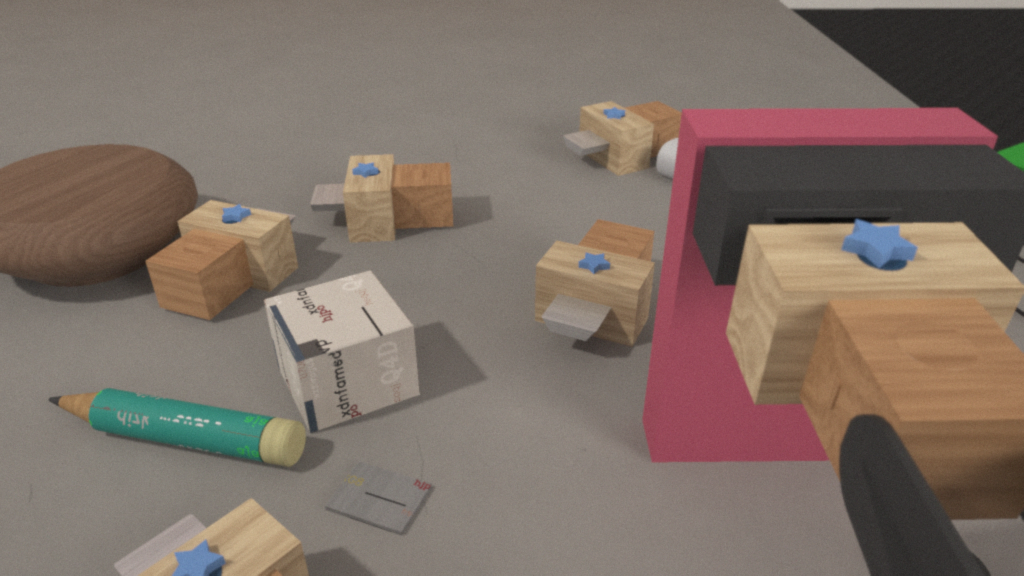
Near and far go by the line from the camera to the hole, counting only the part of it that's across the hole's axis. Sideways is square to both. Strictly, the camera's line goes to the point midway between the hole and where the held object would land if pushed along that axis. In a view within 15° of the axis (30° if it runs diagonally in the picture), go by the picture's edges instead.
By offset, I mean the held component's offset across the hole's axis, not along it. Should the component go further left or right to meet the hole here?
right
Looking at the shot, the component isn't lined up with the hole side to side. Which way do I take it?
Right
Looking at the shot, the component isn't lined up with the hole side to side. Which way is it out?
Left
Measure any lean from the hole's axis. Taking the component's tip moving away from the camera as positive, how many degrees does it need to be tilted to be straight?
2°
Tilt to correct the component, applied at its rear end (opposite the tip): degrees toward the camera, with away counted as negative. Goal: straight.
2°
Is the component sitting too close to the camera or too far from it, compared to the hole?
Too close
